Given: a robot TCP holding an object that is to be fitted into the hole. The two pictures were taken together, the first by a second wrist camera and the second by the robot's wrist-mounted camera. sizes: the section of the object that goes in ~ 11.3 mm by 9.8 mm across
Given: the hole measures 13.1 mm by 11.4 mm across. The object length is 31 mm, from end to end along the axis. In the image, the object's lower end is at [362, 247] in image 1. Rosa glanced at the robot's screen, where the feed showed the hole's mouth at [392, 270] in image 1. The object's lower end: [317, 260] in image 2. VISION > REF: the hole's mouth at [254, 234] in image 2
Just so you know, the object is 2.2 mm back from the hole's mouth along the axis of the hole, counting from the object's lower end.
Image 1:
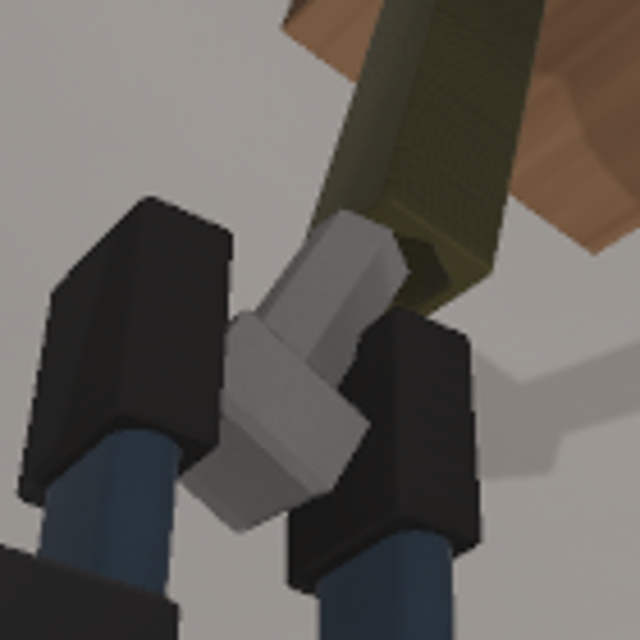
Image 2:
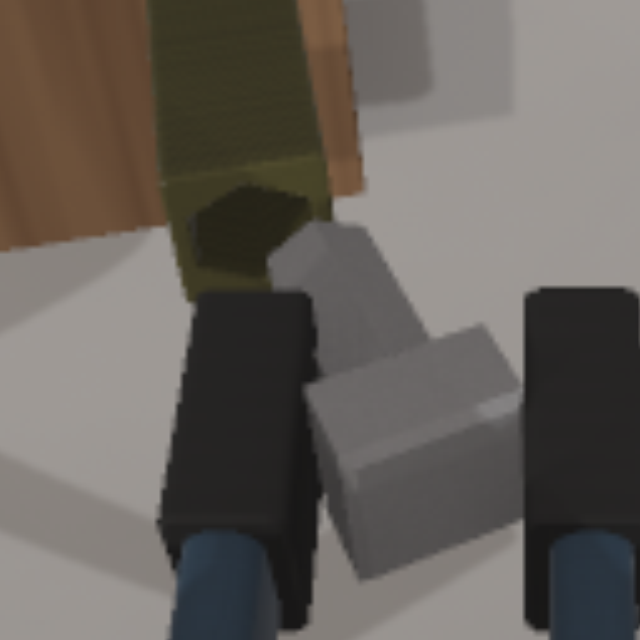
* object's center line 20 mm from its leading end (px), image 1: [275, 377]
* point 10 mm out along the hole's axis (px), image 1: [373, 341]
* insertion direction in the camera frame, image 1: [0.23, -0.67, 0.70]
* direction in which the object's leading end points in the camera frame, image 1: [0.44, -0.57, 0.69]
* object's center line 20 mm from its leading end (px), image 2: [393, 401]
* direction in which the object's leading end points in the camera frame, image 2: [-0.40, -0.56, 0.73]
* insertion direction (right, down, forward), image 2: [-0.19, -0.67, 0.72]
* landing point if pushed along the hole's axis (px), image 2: [315, 244]
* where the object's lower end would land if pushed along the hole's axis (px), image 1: [367, 232]
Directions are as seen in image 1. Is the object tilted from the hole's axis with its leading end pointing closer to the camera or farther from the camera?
farther
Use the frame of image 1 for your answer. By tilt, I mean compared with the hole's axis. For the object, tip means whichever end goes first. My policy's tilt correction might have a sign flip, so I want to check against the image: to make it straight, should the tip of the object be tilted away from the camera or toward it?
The tip should be tilted toward the camera.
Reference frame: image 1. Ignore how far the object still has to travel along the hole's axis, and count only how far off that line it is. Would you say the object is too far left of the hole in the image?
Yes
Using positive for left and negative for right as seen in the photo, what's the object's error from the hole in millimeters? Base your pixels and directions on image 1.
+3.7 mm
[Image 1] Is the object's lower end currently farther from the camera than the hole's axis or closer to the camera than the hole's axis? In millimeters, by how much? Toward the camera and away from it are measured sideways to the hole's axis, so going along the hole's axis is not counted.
4.8 mm closer
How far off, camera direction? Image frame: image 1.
4.8 mm too close to the camera.
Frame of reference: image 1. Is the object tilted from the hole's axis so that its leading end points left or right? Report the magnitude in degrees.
13 degrees right
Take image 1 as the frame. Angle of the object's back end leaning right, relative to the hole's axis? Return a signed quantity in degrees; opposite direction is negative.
-13
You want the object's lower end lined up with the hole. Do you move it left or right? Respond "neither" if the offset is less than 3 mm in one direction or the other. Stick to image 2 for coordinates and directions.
left
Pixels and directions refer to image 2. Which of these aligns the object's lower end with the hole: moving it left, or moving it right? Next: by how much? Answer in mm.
5.6 mm left
